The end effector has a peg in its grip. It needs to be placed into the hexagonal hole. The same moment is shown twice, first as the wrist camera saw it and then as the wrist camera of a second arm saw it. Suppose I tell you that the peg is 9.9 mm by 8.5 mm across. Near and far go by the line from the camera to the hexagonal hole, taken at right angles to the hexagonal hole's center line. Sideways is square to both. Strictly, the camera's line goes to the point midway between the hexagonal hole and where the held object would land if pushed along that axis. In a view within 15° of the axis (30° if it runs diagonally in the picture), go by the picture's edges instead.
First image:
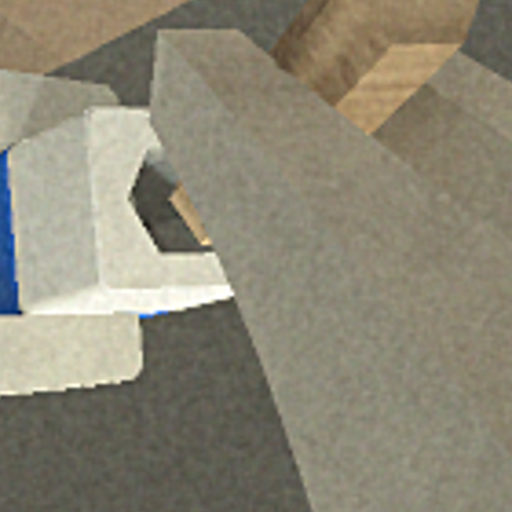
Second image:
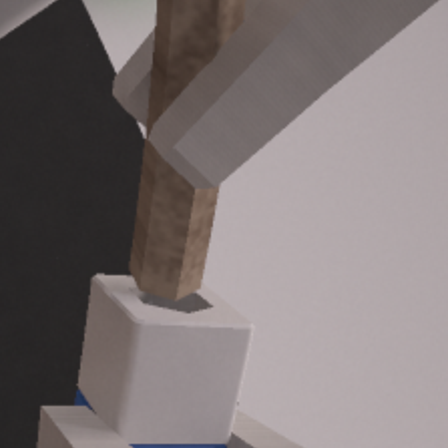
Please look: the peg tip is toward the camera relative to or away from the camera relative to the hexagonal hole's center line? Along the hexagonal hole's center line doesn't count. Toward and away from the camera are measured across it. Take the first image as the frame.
Away
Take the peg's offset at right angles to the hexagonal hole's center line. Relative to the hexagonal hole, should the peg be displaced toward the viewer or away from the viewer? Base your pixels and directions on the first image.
Toward the viewer
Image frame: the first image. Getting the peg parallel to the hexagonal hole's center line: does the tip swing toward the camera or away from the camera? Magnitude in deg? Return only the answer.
Toward, 14 degrees
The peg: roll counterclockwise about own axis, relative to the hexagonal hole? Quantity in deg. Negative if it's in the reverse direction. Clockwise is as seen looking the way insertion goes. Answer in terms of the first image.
-2
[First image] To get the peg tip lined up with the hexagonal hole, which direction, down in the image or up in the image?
Up
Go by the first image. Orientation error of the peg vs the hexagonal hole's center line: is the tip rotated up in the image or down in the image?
Down
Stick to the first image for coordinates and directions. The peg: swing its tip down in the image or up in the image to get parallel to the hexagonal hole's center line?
Up
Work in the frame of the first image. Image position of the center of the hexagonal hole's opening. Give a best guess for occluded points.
(182, 198)
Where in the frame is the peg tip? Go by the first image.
(222, 196)
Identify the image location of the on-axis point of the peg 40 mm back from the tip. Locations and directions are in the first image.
(380, 22)
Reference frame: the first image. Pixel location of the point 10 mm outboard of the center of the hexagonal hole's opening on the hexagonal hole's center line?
(244, 175)
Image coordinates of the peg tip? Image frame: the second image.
(164, 278)
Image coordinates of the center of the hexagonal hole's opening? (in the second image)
(171, 297)
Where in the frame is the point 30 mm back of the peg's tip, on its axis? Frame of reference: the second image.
(194, 61)
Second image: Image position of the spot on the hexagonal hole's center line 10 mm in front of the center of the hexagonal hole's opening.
(182, 221)
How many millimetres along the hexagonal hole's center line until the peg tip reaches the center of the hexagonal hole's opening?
1.5 mm
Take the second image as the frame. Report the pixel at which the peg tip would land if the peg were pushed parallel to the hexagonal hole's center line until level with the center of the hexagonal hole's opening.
(162, 289)
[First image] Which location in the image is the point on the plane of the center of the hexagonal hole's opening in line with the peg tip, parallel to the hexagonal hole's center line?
(213, 199)
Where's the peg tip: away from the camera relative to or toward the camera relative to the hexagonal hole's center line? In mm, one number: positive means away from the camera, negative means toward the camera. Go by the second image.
3.1
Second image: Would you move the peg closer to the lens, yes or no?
Yes
